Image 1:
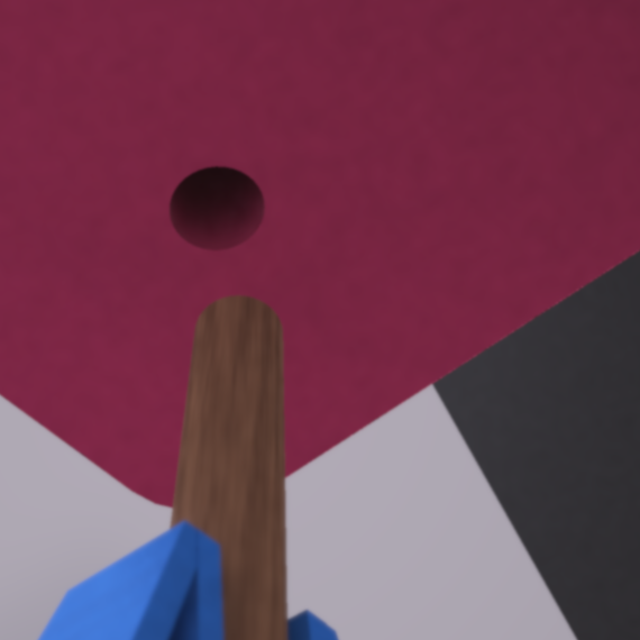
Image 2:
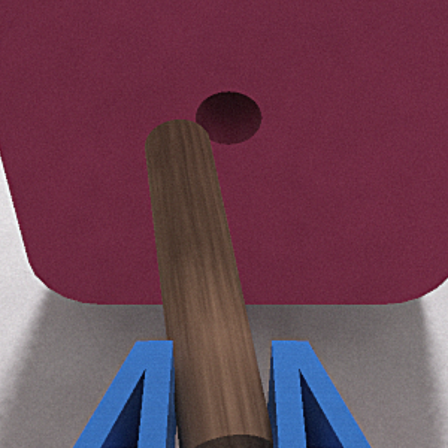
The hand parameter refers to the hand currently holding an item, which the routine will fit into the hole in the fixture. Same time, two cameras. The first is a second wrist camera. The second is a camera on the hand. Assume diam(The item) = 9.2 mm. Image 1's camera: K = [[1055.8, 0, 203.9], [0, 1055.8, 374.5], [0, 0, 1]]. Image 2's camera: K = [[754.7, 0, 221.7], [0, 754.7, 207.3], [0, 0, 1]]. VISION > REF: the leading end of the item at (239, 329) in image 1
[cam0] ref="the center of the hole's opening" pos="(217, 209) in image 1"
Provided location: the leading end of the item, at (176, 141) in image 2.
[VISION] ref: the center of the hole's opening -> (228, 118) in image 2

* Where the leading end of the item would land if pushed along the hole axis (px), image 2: (179, 96)
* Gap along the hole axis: 10.7 mm
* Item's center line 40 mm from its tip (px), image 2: (216, 383)
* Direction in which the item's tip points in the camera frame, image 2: [-0.15, -0.69, 0.71]
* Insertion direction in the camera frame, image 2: [0.00, -0.69, 0.72]
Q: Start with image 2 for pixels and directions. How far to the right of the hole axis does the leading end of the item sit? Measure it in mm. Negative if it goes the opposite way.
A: -7.5
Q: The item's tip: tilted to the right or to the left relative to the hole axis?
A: Left
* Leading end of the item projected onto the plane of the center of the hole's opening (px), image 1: (232, 273)
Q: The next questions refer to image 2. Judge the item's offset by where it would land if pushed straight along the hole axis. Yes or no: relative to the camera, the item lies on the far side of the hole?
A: No
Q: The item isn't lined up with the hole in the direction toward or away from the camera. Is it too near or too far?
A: Too near
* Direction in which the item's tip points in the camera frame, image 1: [0.06, -0.54, 0.84]
